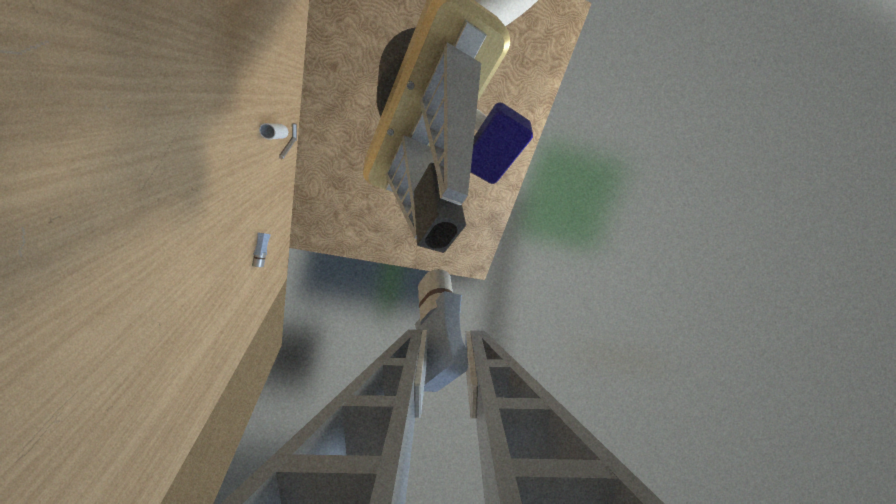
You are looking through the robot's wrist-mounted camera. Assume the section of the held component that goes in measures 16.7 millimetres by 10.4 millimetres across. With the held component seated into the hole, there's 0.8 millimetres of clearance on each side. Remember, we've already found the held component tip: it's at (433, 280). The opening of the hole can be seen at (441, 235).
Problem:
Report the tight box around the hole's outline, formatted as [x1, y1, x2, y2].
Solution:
[425, 222, 457, 248]
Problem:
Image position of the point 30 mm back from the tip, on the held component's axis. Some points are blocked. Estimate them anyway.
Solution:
(441, 351)
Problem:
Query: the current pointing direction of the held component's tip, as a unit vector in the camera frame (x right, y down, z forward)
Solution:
[-0.11, -0.75, 0.65]
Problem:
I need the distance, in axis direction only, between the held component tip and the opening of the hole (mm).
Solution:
23.4 mm
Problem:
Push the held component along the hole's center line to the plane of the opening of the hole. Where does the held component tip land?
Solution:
(429, 238)
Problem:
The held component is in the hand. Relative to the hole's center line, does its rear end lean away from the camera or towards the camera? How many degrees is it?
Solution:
0°
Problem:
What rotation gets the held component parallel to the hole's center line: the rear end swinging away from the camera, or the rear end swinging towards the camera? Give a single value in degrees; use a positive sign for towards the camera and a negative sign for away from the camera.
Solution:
0
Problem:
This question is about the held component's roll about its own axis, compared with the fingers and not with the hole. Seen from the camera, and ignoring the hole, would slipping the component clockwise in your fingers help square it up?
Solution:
No
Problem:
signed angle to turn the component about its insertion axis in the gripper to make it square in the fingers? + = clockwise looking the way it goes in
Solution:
-28°
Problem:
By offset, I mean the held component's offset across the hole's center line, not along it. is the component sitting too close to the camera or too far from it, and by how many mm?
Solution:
too far from the camera, 1.1 mm
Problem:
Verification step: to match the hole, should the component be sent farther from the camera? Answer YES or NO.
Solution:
NO
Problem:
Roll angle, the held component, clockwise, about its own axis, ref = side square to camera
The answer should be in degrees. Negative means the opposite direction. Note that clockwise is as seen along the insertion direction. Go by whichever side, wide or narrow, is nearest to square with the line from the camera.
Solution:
+30
